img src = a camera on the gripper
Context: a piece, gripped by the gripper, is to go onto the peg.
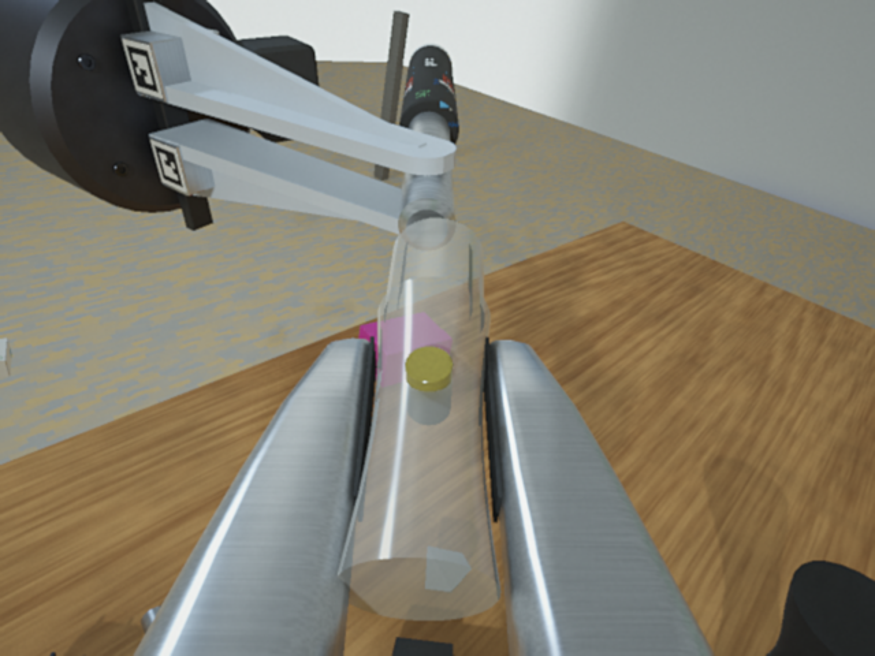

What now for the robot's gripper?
Swing the piece's tail end 2° right and 9° closer to the camera, pivoting on its leading end. Move the piece 2.5 mm left. Then slide it straight on.
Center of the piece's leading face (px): [438, 254]
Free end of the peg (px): [426, 229]
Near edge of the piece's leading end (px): [438, 217]
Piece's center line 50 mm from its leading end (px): [424, 468]
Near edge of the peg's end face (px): [426, 209]
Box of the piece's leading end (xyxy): [393, 217, 483, 288]
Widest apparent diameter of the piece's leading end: 90 px
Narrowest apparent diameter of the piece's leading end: 71 px
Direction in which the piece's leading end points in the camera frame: [0.04, -0.71, 0.70]
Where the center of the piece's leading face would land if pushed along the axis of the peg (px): [437, 230]
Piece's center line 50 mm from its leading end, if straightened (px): [440, 435]
